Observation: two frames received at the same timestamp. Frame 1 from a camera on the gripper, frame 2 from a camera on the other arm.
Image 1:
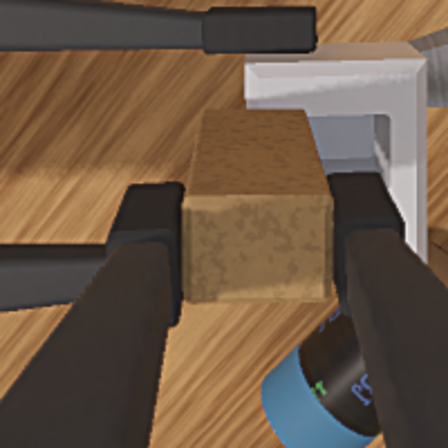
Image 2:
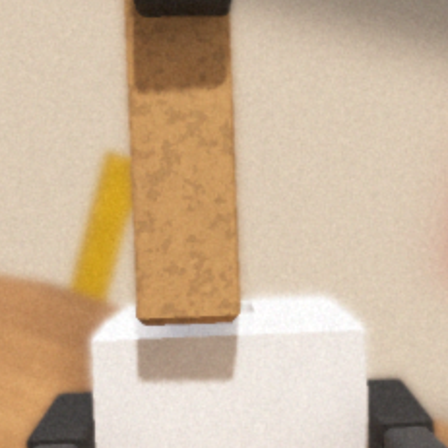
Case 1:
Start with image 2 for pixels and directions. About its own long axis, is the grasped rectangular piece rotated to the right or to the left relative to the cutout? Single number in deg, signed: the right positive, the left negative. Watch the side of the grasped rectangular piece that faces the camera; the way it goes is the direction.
-1.8

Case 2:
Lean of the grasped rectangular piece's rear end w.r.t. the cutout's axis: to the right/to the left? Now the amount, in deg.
0.0°

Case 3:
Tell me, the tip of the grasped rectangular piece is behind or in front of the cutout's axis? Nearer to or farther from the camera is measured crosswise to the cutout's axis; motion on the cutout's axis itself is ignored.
In front

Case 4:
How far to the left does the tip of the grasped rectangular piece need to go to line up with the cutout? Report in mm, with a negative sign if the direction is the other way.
-2

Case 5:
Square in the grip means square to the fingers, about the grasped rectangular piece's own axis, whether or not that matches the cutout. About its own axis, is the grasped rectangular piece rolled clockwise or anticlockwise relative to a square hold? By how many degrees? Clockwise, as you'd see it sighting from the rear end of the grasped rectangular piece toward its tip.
Clockwise, 2.9°
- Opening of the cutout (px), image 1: (339, 154)
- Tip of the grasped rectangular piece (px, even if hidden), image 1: (253, 145)
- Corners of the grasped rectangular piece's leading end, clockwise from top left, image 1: (207, 113), (299, 113), (298, 177), (207, 177)
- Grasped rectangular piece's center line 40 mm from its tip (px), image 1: (258, 247)
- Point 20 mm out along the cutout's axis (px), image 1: (355, 197)
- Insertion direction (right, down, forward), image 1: [-0.08, -0.14, 0.99]
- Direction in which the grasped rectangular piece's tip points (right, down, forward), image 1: [-0.08, -0.14, 0.99]
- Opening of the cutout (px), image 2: (210, 309)
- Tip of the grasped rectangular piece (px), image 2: (192, 318)
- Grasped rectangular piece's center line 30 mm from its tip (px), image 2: (181, 30)
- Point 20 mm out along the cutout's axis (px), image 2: (203, 139)
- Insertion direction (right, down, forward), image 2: [0.03, 1.00, 0.04]
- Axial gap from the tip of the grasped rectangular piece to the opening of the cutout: 0 mm
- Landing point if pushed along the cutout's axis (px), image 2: (192, 319)
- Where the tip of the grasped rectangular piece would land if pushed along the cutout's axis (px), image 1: (253, 145)
